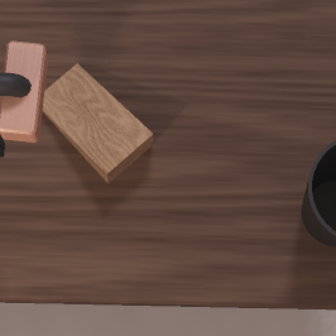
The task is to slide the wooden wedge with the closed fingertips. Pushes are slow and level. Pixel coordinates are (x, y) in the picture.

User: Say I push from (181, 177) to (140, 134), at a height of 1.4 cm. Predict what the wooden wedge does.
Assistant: It slides, and turns counterclockwise by about 20° (seen from above).
